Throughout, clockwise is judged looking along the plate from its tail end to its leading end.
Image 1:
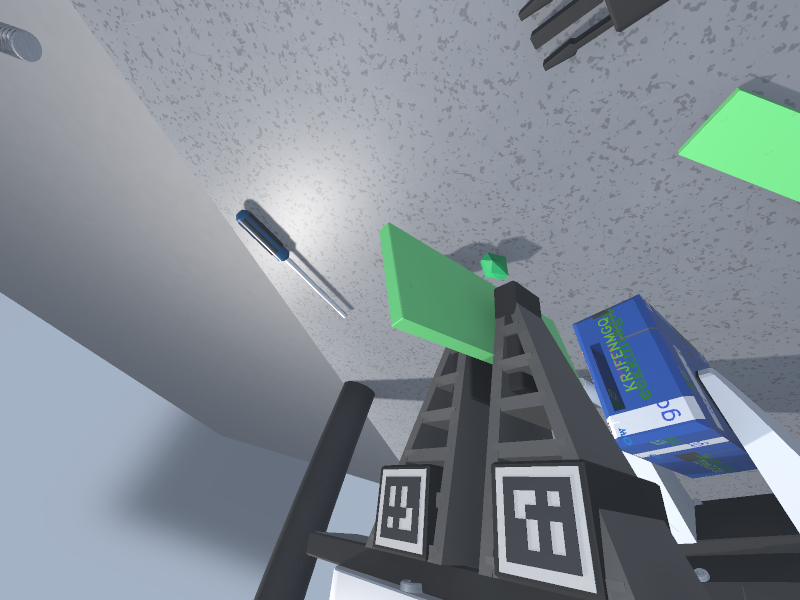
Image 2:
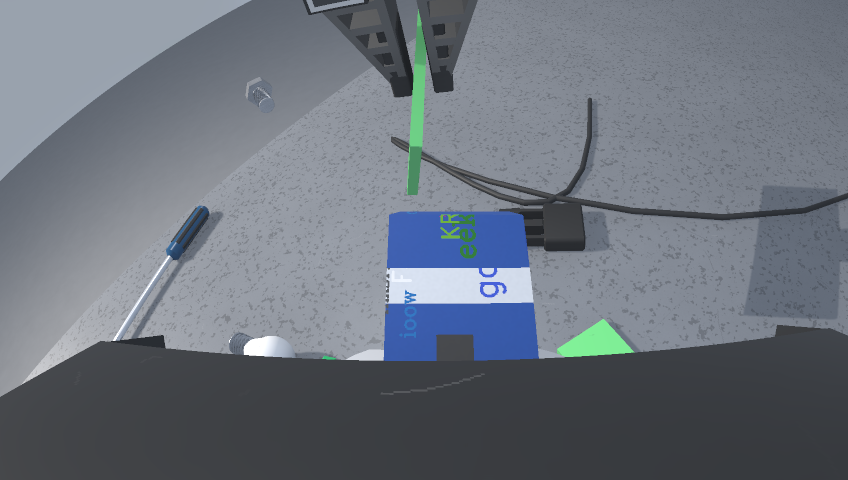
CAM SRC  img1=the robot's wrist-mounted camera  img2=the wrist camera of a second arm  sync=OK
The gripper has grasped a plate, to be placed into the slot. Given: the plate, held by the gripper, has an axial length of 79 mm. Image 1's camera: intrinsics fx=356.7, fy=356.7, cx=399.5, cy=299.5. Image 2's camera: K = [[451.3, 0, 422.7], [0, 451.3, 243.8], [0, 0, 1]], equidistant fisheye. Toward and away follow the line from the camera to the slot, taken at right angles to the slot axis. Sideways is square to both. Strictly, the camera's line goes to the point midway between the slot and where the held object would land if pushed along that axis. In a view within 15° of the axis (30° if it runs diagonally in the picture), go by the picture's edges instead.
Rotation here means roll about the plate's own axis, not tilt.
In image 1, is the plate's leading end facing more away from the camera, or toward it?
Away
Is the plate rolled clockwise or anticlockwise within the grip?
Anticlockwise
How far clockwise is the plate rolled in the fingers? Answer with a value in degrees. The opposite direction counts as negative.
-12
